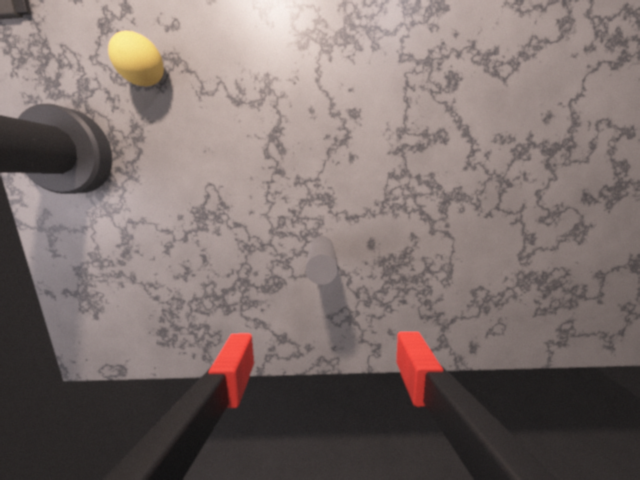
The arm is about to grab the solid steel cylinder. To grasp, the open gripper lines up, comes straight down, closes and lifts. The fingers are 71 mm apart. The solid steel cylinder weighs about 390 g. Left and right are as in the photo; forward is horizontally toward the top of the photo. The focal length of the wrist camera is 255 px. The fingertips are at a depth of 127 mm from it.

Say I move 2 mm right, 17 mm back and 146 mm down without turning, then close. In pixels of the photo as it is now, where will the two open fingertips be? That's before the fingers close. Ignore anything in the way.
(291, 276) and (358, 276)

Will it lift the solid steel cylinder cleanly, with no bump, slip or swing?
No
